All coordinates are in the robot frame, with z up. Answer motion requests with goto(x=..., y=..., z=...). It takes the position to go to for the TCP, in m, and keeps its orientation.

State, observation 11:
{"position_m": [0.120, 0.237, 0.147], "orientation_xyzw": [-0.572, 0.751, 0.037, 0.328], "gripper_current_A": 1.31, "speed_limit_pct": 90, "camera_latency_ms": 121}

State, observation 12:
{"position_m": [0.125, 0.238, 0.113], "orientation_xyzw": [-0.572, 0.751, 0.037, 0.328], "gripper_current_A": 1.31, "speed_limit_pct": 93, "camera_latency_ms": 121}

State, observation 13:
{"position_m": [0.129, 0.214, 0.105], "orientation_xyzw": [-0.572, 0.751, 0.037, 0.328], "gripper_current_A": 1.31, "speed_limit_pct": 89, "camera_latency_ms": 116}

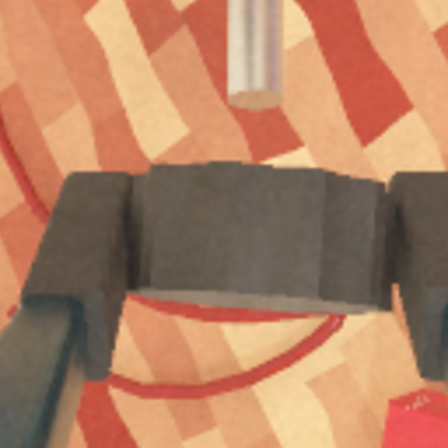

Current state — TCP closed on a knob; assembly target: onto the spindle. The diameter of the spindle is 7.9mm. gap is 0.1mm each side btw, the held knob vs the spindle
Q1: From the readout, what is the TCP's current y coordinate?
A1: 0.214
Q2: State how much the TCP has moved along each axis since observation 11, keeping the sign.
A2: [0.009, -0.023, -0.042]
